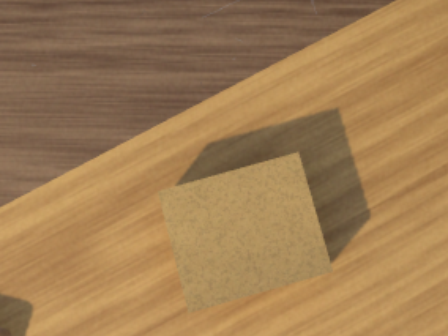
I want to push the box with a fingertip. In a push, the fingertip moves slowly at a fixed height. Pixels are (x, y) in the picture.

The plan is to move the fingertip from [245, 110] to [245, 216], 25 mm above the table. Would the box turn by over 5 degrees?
No
